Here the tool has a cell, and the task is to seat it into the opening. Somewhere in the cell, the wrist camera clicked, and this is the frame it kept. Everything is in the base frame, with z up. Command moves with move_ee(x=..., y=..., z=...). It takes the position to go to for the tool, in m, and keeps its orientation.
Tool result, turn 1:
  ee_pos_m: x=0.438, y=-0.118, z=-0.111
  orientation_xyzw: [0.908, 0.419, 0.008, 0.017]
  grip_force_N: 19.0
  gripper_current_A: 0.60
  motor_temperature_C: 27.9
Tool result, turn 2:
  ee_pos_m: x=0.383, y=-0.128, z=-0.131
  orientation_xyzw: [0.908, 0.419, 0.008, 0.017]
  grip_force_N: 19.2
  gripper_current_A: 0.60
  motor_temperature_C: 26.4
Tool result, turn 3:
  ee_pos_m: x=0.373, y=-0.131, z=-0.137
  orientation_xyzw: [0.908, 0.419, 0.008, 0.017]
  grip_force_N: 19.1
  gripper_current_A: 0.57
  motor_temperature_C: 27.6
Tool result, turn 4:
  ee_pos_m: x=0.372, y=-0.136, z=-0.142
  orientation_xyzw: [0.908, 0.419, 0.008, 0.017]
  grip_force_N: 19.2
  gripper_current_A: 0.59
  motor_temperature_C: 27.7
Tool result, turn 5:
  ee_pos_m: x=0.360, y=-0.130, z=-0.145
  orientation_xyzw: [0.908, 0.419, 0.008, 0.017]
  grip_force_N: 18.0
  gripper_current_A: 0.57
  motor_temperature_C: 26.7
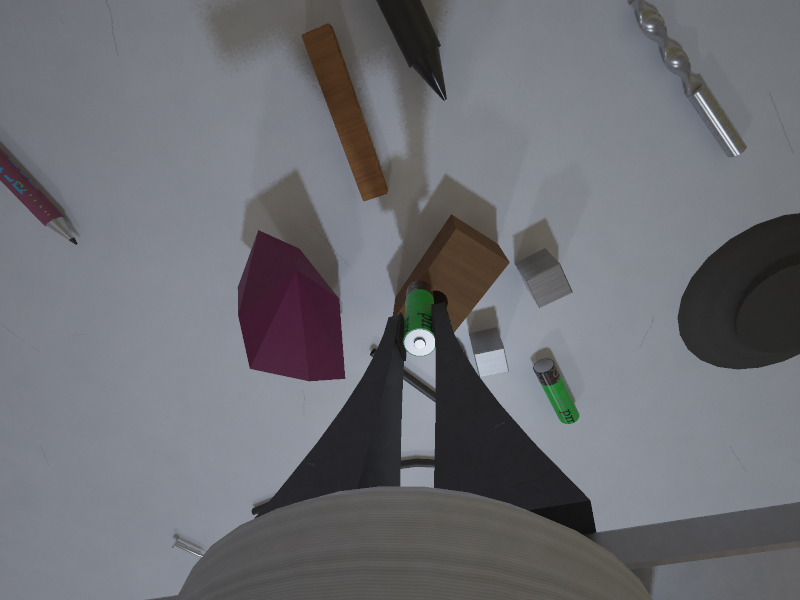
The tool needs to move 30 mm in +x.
move_ee(x=0.390, y=-0.130, z=-0.145)
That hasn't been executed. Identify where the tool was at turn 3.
x=0.373, y=-0.131, z=-0.137
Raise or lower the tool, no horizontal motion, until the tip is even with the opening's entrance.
move_ee(x=0.360, y=-0.130, z=-0.147)
